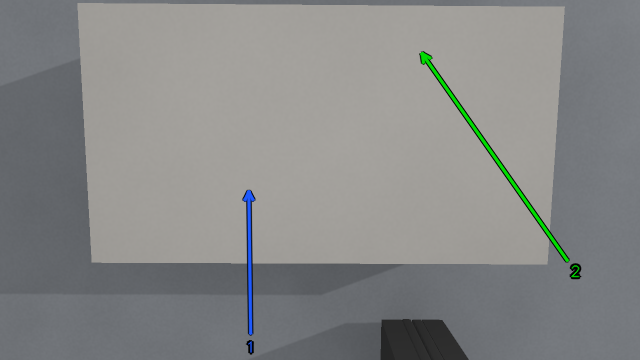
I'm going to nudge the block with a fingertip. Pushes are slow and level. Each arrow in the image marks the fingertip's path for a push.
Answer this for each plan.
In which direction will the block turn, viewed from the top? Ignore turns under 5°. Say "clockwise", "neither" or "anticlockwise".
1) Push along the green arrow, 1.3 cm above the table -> anticlockwise
